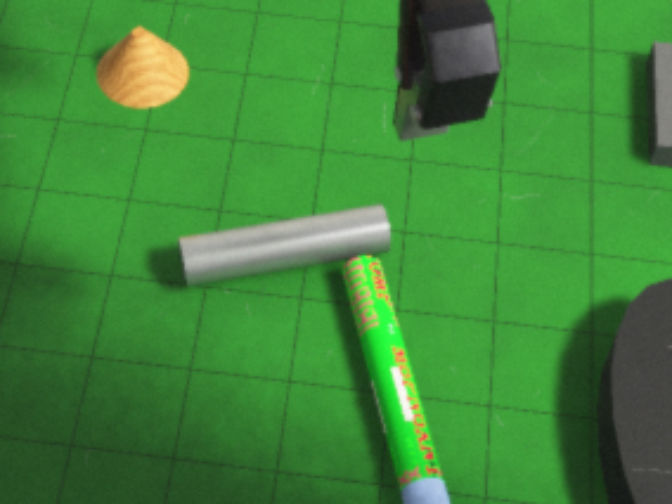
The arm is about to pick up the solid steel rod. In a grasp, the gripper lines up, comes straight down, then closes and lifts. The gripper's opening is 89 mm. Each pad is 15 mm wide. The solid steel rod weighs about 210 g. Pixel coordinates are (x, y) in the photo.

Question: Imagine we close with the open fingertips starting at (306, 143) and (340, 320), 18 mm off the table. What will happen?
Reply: It slips out of the fingers as they lift.
